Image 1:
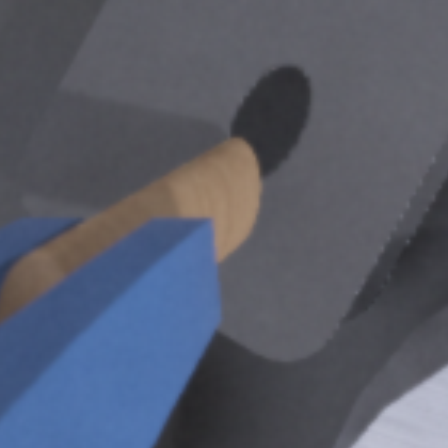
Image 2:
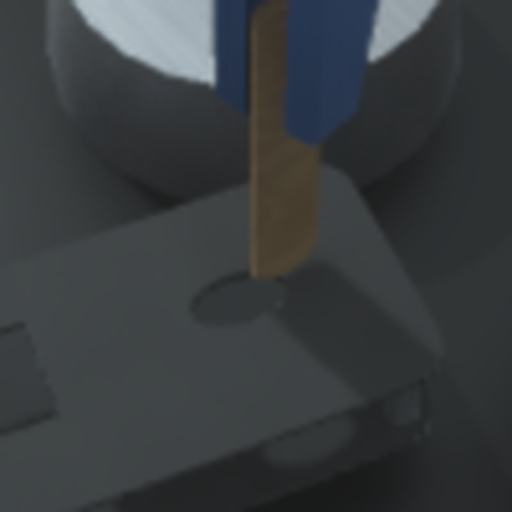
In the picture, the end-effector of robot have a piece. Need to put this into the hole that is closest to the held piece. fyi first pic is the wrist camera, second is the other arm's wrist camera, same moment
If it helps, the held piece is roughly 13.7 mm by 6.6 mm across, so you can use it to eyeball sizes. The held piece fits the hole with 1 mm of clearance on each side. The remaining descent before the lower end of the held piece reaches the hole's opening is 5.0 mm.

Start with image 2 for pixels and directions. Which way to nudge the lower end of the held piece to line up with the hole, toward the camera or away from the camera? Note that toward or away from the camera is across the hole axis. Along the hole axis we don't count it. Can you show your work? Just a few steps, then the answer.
Image 2: tip at [283, 253], hole at [240, 297]
Image 1: tip at [232, 193], hole at [266, 122]
Let g be the gap along the axis, d the offset away from image 2's camera, and s the offset to the right in image 2
s ≈ 6.7 mm
In image 2 it looks 6.9 mm out along the axis: 0.55 g + 0.84 d - 0.02 s = 6.9
In image 1 it looks 7.4 mm across the axis (down is positive): 0.92 d + 0.39 s = 7.4
Solving: g = 4.8 mm, d = 5.2 mm
Answer: toward

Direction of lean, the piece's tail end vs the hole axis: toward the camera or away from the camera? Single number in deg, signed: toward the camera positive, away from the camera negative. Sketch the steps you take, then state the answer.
If it were straight, the piece would be seen about 35° from end-on
It's seen about 41° from end-on
Its tail end leans 41 - 35 = 6° away from the camera, so its tip points toward the camera
Answer: -6

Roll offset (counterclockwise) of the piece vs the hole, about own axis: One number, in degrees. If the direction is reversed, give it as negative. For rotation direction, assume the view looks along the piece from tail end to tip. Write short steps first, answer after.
Across its tip, its midline runs from [268, 242] to [299, 263]
Matched to the hole, that would run from [275, 238] to [292, 267]
So it's rolled about 23° counterclockwise
Answer: 23

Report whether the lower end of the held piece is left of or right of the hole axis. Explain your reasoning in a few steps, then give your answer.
Tip at [283, 253], hole at [240, 297]
Gap along the axis ≈ 5.0 mm
Pushed straight in, it lands at [283, 270]
Its miss has a component of 42.8 px right
Scale that way ≈ 6.36 px/mm
Offset = 42.8 / 6.36 = 6.7 mm
Answer: right

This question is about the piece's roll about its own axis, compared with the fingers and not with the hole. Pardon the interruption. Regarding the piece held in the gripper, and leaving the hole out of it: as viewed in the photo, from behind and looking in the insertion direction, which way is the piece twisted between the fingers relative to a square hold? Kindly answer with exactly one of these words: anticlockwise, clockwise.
clockwise
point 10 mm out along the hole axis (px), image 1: [235, 129]
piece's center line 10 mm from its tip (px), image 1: [204, 213]
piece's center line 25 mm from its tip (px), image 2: [286, 139]
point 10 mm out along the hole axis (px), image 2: [240, 261]
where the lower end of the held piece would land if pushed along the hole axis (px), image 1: [247, 187]

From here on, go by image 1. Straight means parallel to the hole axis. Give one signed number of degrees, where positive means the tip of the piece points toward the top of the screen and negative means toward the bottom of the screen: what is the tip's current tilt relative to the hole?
6

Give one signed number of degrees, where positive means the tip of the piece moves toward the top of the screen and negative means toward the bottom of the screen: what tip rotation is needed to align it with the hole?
-6
